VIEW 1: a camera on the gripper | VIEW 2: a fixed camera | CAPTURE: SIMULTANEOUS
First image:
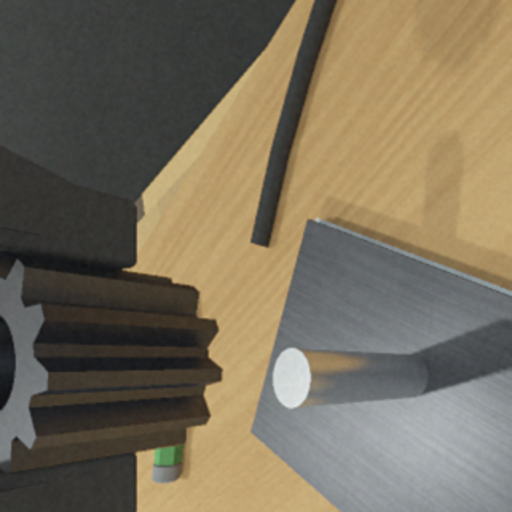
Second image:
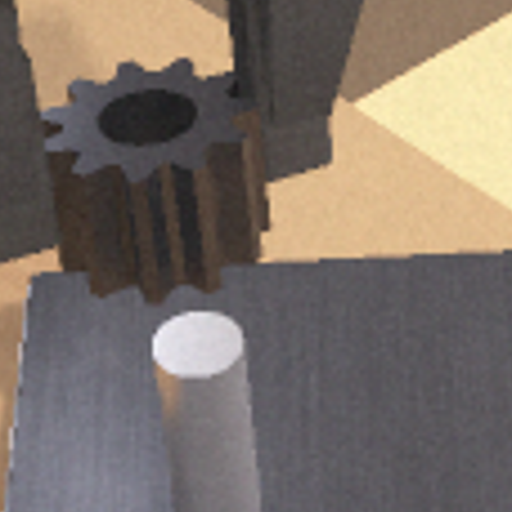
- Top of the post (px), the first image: (291, 378)
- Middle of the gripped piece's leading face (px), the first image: (167, 362)
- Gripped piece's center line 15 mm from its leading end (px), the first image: (39, 362)
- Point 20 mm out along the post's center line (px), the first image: (179, 379)
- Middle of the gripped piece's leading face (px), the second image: (163, 238)
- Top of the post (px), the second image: (197, 343)
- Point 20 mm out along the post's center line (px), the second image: (185, 237)
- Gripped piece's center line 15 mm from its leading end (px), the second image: (150, 144)
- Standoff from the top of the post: 21.5 mm
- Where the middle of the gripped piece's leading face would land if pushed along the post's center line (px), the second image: (178, 352)
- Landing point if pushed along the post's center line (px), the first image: (290, 363)

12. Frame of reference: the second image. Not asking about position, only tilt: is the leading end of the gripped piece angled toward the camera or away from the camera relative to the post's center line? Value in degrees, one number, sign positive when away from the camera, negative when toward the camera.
-7

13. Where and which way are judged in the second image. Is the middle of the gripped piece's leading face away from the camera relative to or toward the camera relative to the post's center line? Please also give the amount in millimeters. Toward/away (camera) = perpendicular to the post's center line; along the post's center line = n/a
Toward, 1.3 mm

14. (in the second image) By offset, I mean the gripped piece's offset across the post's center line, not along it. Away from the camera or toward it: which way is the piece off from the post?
toward

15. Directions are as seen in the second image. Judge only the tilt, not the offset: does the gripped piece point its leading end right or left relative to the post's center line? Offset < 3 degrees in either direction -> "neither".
neither

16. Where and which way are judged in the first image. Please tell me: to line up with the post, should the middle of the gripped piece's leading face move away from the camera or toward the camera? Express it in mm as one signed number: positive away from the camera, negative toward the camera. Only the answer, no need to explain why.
-0.4
